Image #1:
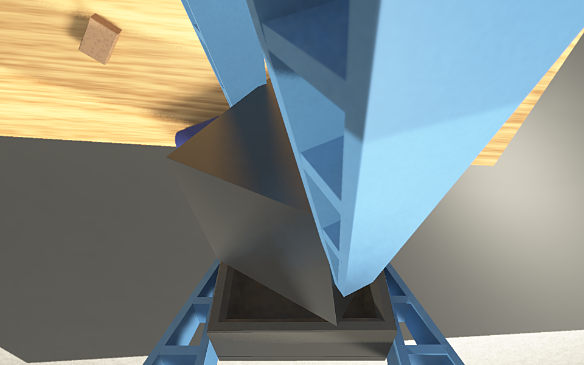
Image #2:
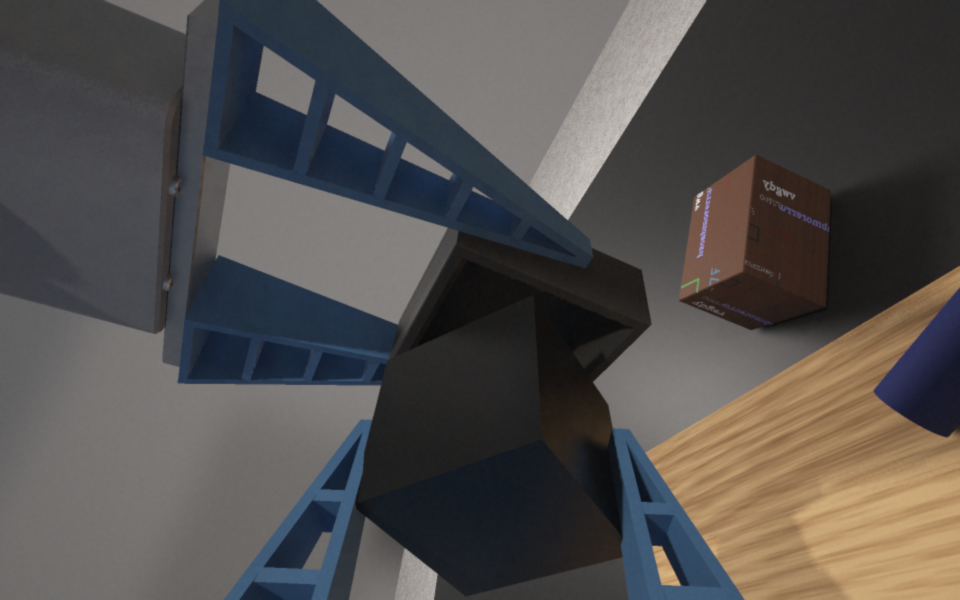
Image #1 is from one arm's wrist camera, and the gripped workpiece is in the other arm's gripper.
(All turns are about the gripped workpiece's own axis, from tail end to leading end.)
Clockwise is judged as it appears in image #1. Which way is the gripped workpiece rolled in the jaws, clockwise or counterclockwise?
counterclockwise

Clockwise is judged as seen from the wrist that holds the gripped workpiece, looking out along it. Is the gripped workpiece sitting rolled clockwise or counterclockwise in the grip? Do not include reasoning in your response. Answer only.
counterclockwise

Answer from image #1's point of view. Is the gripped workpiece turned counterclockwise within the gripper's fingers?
yes
